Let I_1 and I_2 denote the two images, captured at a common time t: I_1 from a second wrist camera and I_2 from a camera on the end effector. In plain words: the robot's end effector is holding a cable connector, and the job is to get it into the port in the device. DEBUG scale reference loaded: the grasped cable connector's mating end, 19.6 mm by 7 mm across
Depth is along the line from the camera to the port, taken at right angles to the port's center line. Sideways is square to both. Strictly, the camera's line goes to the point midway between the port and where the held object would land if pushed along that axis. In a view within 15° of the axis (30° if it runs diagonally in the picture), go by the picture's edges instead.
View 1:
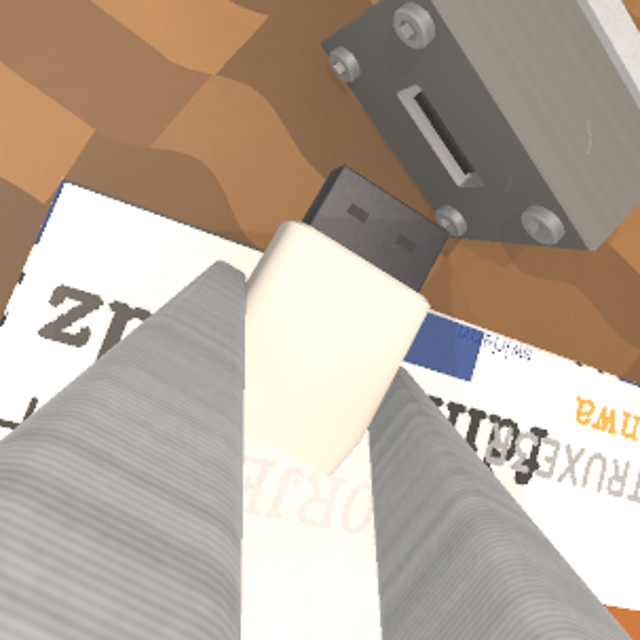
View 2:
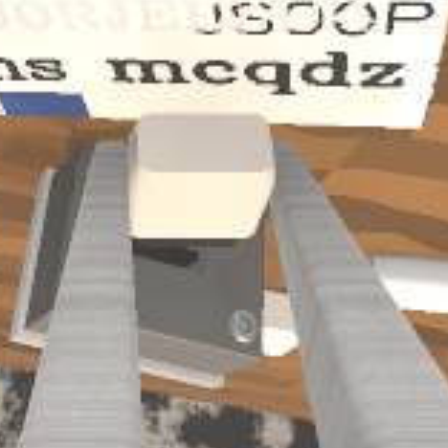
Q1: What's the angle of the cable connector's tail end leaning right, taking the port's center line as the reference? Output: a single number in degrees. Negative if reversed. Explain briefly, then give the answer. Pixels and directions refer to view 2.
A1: Leading end at [184, 229]
30 mm back along its center line: [199, 163]
If it were straight, that would be at [258, 178]
The difference has a component of 53.6 px left
At about 5.3 px/mm, that's 53.6 / 5.3 = 10.1 mm
Its tail end leans asin(10.1 / 30) = 20° that way, so its leading end points right
So: -20
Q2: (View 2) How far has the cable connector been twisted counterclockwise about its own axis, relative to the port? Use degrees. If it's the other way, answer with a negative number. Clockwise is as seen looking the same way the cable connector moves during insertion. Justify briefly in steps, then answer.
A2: Across its leading end, its midline runs from [134, 229] to [233, 229]
Matched to the port, that would run from [135, 223] to [233, 236]
So it's rolled about 8° counterclockwise
So: +8
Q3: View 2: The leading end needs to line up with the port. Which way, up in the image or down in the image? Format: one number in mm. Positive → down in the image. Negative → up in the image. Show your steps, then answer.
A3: Leading end at [184, 229], port at [165, 246]
Gap along the axis ≈ 13.8 mm
Pushed straight in, it lands at [156, 248]
Its miss has a component of 3.3 px down in the image
Scale that way ≈ 4.85 px/mm
Offset = 3.3 / 4.85 = 0.7 mm
So: -0.7
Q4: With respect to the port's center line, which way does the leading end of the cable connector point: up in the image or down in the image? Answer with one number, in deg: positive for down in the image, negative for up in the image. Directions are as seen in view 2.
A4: +4
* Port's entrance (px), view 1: [439, 138]
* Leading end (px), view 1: [390, 200]
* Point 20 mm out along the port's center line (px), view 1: [351, 214]
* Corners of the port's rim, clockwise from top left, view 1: [395, 92], [417, 84], [485, 186], [458, 187]
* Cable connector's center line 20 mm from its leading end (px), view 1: [325, 315]
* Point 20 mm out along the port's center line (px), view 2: [207, 218]
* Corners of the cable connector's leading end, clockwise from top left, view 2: [134, 212], [231, 212], [235, 247], [135, 247]
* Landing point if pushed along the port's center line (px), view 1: [449, 148]
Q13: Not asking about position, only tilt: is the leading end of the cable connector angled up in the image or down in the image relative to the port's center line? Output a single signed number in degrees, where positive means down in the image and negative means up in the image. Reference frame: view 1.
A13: -19
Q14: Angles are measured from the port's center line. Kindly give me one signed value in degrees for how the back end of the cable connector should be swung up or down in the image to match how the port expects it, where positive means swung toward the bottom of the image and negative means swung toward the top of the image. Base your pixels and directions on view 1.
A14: -19°
